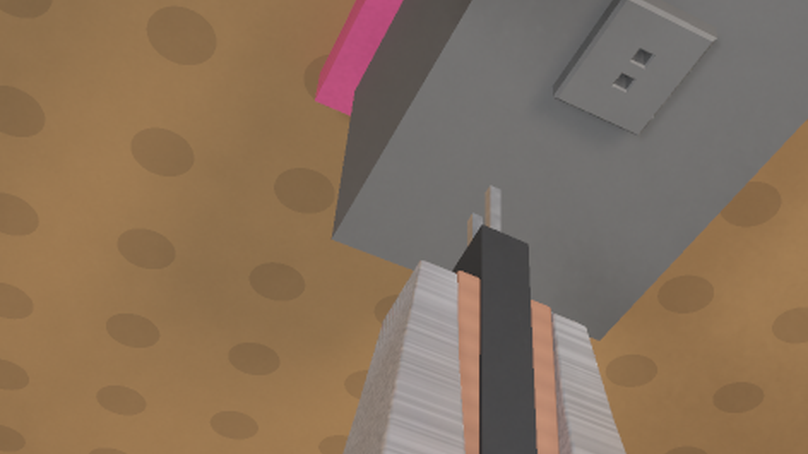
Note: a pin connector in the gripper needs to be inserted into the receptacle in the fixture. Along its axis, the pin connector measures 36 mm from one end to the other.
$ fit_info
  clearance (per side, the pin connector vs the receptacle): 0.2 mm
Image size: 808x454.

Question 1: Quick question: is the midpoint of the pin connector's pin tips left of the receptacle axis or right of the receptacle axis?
Left
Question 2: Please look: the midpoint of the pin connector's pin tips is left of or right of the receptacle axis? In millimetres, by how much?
14.9 mm left
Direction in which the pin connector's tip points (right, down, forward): [0.00, -0.71, 0.71]
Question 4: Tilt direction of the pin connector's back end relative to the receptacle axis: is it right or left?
Right
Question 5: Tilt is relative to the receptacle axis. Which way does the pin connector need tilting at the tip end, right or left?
Right
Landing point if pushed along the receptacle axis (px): (490, 58)
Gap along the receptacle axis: 22.2 mm
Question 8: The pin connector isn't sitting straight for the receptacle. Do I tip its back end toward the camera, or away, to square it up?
Away
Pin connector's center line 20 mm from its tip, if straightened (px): (476, 371)
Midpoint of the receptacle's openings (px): (633, 70)
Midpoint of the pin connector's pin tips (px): (483, 205)
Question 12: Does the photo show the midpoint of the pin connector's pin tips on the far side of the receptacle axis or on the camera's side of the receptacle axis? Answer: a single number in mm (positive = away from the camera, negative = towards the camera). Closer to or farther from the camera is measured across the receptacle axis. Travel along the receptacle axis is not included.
-2.1
